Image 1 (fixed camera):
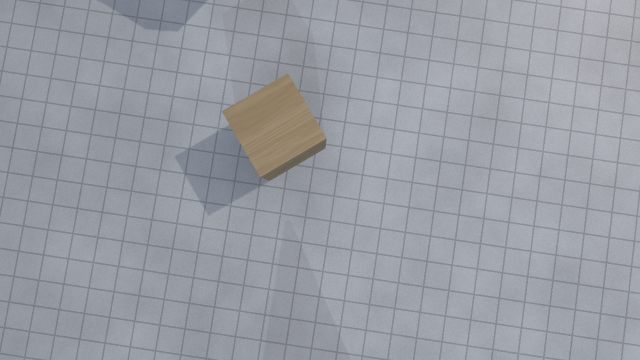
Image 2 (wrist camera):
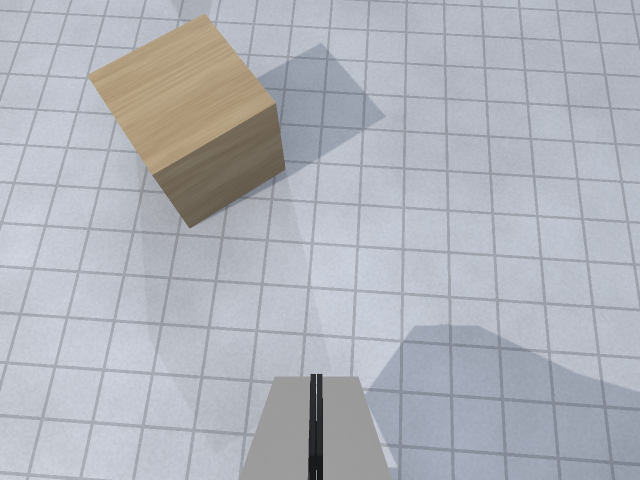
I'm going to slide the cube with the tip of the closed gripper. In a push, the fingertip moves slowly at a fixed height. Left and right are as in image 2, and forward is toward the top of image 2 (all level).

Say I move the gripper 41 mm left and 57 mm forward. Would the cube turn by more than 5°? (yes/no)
yes
